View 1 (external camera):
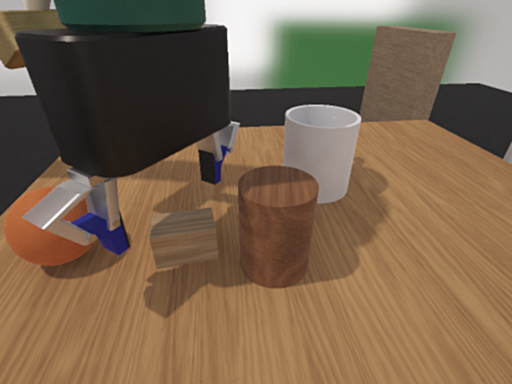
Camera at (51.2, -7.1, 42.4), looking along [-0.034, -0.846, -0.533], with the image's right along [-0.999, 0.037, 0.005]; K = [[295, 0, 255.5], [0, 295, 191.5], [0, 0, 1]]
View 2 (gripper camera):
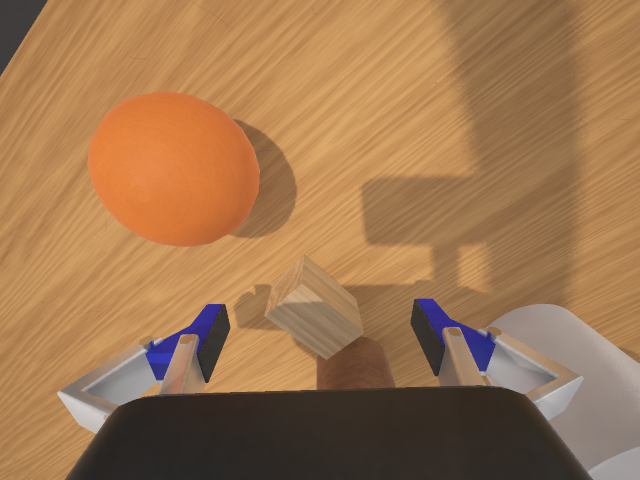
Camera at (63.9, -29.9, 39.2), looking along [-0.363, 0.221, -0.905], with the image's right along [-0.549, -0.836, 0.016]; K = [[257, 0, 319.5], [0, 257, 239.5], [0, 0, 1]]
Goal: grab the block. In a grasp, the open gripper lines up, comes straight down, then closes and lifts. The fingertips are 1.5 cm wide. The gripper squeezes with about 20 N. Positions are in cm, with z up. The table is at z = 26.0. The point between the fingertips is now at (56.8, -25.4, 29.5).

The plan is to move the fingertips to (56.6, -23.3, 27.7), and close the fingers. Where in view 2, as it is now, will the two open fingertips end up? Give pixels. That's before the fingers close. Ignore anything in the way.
(212, 312) and (368, 308)

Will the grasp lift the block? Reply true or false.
true
